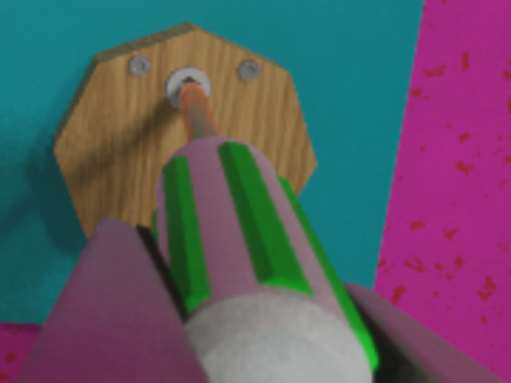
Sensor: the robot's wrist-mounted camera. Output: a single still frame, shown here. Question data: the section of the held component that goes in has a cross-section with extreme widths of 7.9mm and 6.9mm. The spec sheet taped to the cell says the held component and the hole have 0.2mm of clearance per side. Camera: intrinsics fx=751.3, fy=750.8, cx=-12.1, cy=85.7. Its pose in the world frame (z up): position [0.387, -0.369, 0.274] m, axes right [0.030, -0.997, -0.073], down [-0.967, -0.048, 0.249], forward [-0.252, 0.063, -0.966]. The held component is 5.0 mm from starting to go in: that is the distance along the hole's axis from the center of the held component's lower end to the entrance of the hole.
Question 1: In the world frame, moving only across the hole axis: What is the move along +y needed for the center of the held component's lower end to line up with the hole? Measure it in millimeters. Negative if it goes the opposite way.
0
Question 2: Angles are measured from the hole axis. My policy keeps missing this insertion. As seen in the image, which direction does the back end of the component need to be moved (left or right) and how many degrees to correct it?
Right, 7 degrees
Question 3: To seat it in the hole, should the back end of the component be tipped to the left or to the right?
right
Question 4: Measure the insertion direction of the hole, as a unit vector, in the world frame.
[0.00, 0.00, -1.00]
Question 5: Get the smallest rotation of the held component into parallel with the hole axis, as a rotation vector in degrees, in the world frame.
[7, -1, 0]
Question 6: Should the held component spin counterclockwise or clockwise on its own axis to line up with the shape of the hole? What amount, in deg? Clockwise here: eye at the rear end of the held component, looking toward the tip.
Hard to tell from this view: somewhere between 1° clockwise and 27° counterclockwise. A closer look or another angle would help.
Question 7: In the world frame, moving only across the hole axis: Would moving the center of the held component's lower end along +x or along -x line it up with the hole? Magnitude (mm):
0 mm
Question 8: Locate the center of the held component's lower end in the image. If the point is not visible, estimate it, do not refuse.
(191, 92)
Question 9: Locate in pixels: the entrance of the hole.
(188, 89)
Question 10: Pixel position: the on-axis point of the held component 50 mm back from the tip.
(203, 141)
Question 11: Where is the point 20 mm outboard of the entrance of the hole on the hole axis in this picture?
(201, 106)
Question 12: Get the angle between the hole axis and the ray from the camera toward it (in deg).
18°
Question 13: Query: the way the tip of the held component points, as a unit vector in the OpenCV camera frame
[0.20, -0.23, 0.95]
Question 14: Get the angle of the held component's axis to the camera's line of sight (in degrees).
14°
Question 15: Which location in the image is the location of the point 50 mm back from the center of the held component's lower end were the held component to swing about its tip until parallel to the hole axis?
(229, 144)
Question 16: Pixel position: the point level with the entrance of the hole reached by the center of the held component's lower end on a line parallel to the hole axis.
(188, 88)
